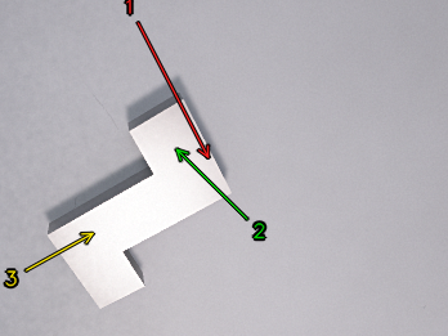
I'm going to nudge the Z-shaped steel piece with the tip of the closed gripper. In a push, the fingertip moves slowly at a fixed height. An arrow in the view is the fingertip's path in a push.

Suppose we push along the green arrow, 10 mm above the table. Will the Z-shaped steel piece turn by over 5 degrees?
Yes
